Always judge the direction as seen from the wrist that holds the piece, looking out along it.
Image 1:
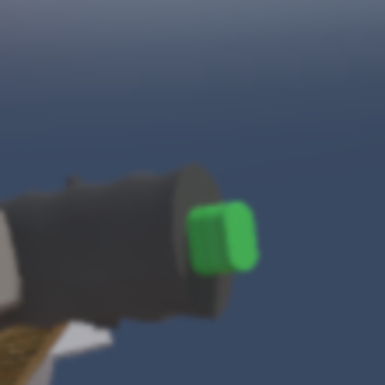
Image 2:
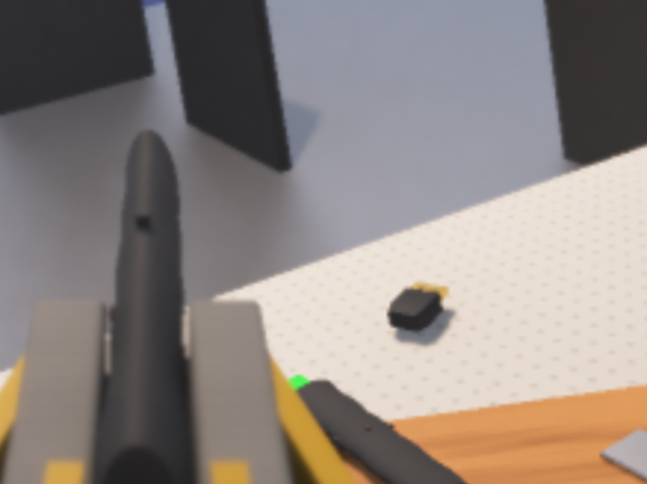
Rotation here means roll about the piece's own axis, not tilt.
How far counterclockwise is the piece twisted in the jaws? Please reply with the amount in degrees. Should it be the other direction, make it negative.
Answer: 4.4
